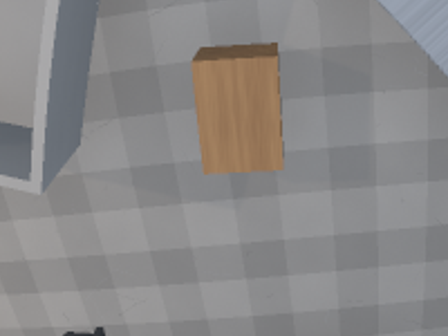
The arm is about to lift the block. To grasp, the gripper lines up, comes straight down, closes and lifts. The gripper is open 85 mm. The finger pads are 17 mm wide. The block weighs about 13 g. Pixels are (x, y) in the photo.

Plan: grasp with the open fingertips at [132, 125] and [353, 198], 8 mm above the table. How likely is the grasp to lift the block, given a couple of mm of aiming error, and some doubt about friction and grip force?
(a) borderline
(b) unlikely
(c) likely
a
